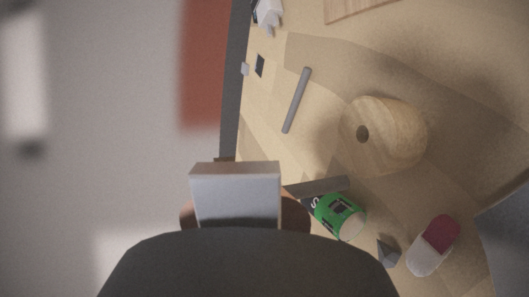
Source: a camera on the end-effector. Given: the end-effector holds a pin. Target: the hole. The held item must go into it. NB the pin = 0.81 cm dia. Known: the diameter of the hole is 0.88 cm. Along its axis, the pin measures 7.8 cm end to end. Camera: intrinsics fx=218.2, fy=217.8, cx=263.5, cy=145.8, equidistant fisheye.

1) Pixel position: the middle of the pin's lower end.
(347, 181)
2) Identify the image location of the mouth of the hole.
(362, 134)
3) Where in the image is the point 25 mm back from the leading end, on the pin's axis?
(301, 190)
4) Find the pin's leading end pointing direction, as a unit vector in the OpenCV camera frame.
[0.99, -0.15, 0.06]
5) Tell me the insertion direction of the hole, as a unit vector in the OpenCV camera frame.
[0.93, -0.06, 0.35]
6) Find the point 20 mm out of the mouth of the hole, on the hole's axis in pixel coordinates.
(330, 135)
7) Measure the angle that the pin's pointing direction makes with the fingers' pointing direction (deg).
84°
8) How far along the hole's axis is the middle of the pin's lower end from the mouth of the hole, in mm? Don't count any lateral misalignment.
1.2 mm
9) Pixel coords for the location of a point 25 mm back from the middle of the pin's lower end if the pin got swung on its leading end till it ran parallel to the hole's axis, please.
(306, 189)
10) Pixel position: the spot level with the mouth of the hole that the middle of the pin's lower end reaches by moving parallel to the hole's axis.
(348, 181)
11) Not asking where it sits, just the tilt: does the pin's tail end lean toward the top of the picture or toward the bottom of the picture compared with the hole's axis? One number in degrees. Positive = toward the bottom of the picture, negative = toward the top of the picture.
3
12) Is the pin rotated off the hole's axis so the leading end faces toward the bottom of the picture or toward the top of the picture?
Up
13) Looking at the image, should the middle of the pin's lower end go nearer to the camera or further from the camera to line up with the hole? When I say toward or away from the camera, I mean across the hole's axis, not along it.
Nearer
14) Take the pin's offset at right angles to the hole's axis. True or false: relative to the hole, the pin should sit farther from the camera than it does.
False
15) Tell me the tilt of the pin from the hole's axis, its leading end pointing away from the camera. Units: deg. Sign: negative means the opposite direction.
-18
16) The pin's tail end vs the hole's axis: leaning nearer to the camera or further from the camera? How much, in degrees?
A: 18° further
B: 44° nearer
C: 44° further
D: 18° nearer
A
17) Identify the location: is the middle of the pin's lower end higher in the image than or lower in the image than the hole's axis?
Lower
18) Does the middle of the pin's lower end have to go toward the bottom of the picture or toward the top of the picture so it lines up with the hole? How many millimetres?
Up, 22.3 mm
